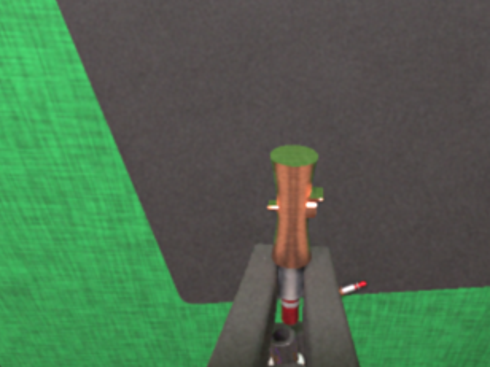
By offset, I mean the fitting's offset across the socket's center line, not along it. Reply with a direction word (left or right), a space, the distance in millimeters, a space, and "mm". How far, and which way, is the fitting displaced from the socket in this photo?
right 3.8 mm
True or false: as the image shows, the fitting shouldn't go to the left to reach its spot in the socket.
False
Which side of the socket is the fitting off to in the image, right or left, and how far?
Right, 3.8 mm
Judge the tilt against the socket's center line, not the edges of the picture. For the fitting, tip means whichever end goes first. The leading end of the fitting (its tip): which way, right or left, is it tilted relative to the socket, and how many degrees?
Left, 7°
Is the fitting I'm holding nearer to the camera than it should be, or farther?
It's nearer than it should be.
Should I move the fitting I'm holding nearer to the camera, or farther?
I should move it farther.
